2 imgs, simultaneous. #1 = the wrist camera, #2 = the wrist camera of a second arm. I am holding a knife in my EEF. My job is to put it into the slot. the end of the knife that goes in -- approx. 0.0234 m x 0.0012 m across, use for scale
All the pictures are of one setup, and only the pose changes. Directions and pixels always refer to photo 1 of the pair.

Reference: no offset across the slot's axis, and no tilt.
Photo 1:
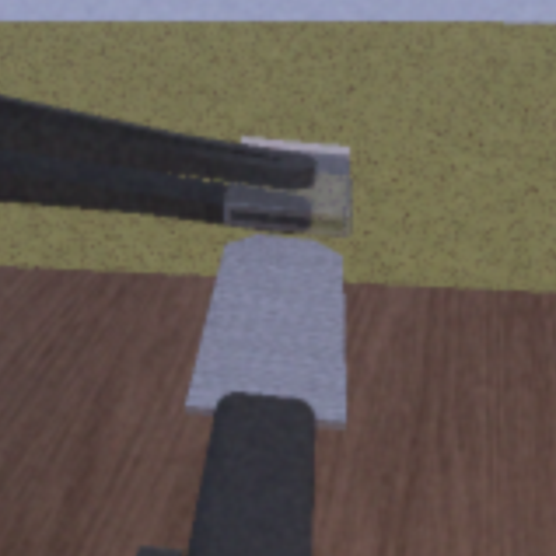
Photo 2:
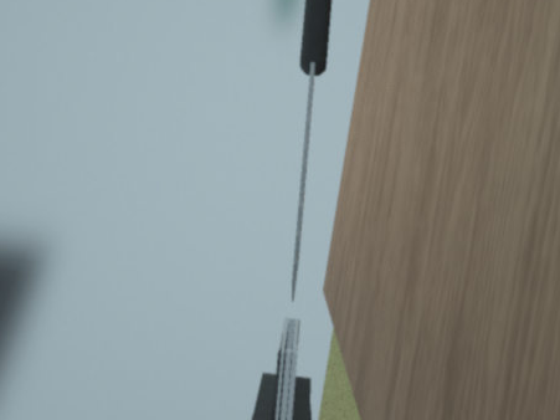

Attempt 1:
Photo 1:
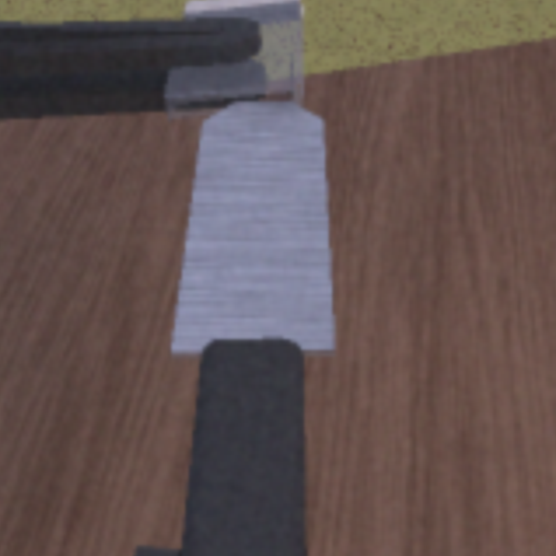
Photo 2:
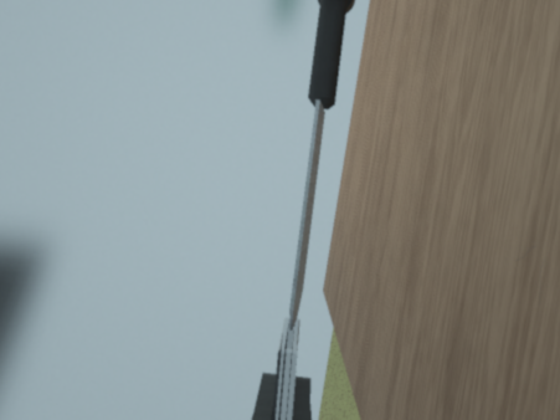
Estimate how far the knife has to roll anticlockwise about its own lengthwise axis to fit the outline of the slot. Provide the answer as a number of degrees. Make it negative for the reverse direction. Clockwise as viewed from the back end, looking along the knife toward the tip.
+6
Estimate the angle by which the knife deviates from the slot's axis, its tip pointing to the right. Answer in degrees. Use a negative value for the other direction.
-1
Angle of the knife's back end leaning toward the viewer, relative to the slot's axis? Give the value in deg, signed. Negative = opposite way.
-2
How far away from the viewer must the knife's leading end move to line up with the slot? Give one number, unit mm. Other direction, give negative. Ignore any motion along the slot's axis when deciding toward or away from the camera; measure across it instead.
+0.6

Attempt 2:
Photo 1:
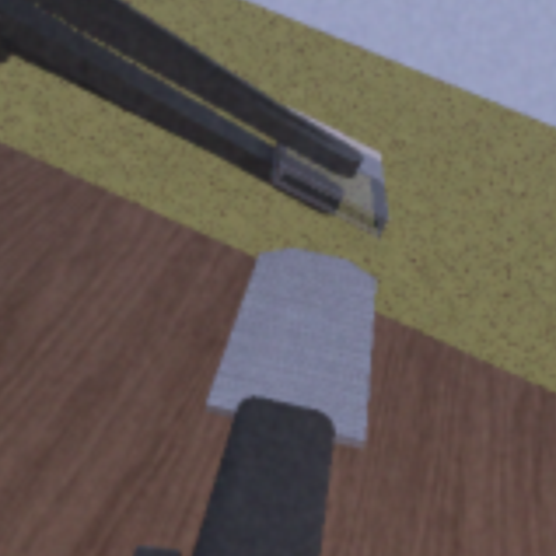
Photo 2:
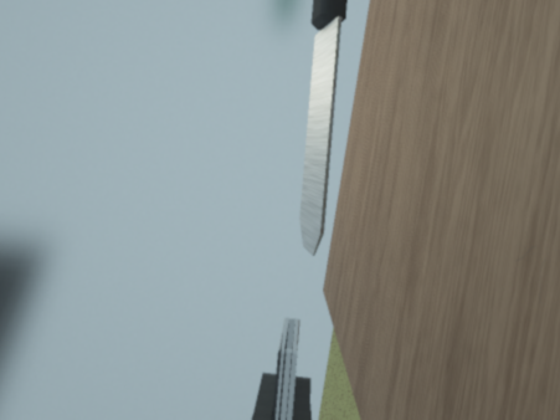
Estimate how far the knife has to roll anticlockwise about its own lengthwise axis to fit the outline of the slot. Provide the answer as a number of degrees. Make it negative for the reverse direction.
-17
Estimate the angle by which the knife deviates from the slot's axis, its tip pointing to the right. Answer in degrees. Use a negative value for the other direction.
+4
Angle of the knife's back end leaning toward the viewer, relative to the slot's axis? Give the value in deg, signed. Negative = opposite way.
+2
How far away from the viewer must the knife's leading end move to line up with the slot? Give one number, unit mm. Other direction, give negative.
-3.0

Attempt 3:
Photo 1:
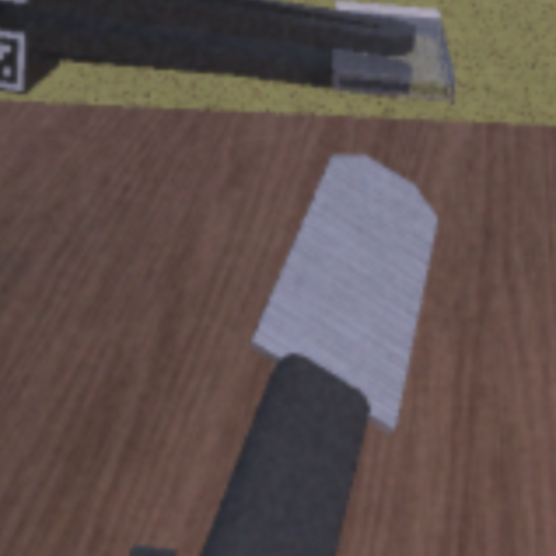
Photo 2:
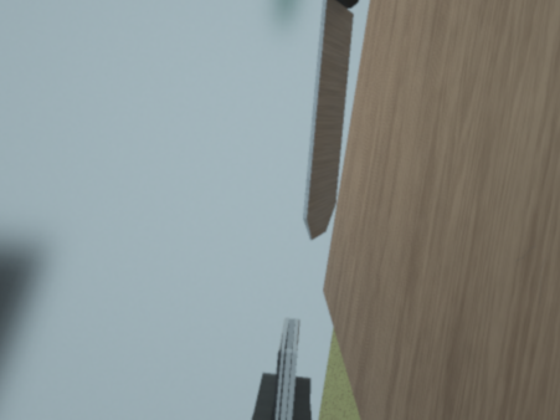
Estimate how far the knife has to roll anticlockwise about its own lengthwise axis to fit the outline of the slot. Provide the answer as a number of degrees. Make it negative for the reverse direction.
+24
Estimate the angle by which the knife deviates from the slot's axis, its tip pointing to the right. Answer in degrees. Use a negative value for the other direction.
+10
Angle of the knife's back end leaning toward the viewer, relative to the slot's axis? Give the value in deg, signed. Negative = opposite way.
+1
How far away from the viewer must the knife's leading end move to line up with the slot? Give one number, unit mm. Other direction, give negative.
-5.8
